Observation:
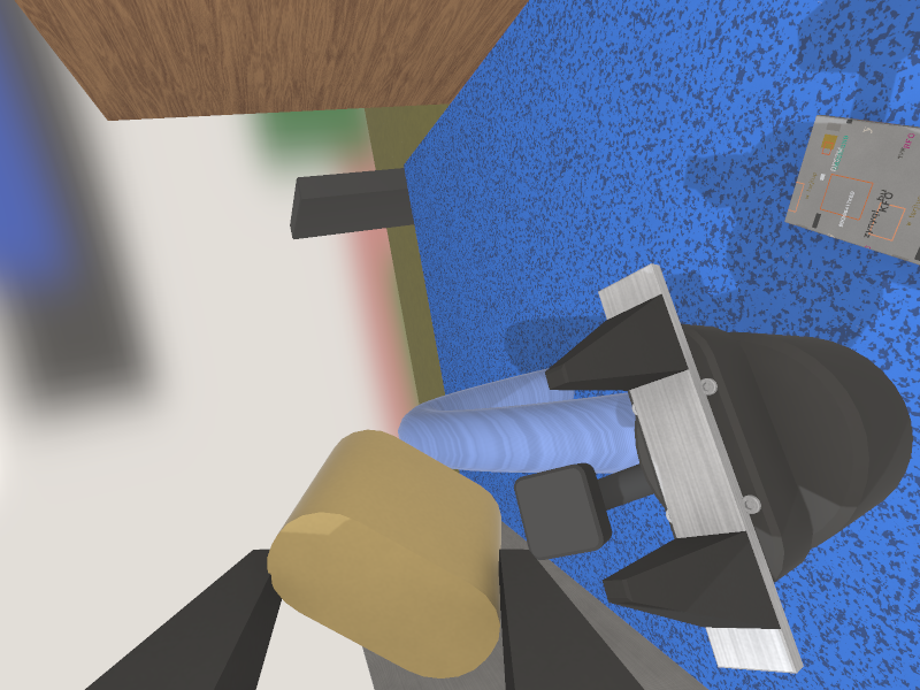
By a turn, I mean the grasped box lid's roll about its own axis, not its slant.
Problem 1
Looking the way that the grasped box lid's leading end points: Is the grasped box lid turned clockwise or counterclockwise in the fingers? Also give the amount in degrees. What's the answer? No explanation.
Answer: clockwise, 31 deg
